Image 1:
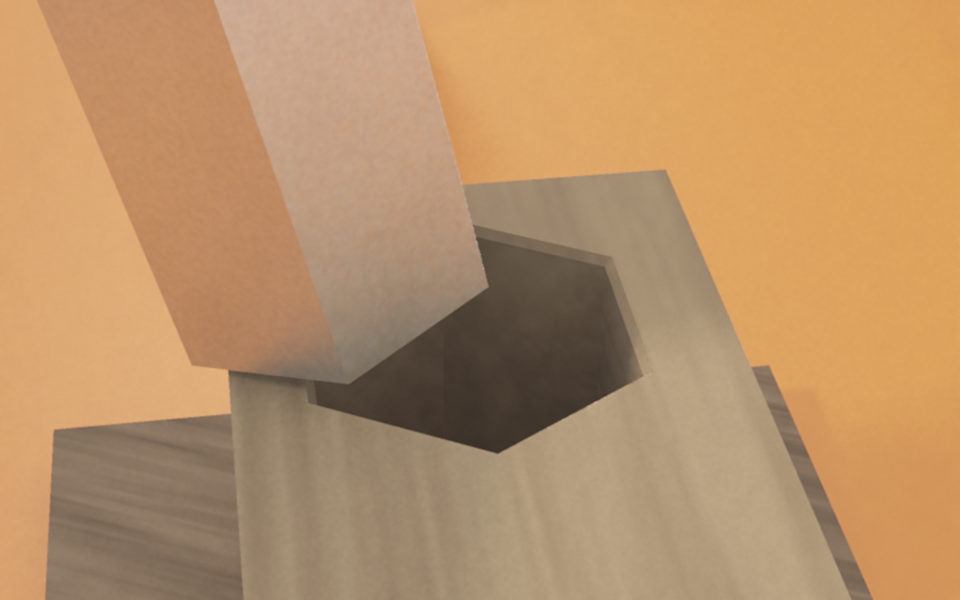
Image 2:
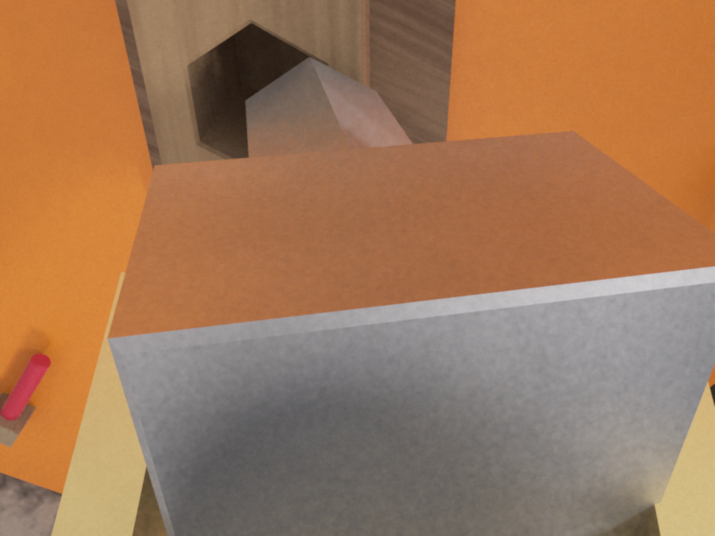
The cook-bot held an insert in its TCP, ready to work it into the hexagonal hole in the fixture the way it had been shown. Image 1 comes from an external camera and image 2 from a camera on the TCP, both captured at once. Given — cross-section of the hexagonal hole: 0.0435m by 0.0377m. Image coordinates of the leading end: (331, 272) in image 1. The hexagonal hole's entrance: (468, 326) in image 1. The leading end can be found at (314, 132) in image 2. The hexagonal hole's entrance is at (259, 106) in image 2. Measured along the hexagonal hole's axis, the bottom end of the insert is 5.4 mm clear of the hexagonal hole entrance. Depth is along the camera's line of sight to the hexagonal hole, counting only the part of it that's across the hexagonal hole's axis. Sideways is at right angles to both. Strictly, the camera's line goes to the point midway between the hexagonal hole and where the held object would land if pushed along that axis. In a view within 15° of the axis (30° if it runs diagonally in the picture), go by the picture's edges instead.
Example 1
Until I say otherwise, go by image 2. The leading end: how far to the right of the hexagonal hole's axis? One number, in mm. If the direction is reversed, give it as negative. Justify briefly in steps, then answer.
Leading end at (314, 132), hexagonal hole at (259, 106)
Gap along the axis ≈ 5.4 mm
Pushed straight in, it lands at (316, 125)
Its miss has a component of 59.7 px right
Scale that way ≈ 3.65 px/mm
Offset = 59.7 / 3.65 = 16.4 mm
Answer: 16.4
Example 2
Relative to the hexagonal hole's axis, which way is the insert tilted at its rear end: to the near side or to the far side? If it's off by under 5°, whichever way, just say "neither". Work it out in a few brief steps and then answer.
Leading end at (314, 132)
50 mm back along its center line: (341, 215)
If it were straight, that would be at (287, 223)
The difference has a component of 25.4 px to the near side
At about 4.22 px/mm, that's 25.4 / 4.22 = 6.0 mm
Its rear end leans asin(6.0 / 50) = 7° that way, so its leading end points to the far side
Answer: Near side
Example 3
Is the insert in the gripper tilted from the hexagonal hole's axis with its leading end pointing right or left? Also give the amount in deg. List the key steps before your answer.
Leading end at (314, 132)
50 mm back along its center line: (341, 215)
If it were straight, that would be at (287, 223)
The difference has a component of 45.9 px right
At about 4.85 px/mm, that's 45.9 / 4.85 = 9.5 mm
Its rear end leans asin(9.5 / 50) = 11° that way, so its leading end points left
Answer: Left, 11°
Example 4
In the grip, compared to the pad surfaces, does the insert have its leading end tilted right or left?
Left
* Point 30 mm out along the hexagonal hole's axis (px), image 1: (470, 107)
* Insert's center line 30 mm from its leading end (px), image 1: (260, 62)
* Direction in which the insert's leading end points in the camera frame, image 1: [0.21, 0.74, 0.63]
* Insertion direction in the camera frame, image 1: [-0.01, 0.80, 0.60]
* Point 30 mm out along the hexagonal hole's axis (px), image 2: (236, 148)
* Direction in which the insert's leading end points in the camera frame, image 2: [-0.17, -0.53, 0.83]
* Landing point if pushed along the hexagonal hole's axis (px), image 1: (333, 308)
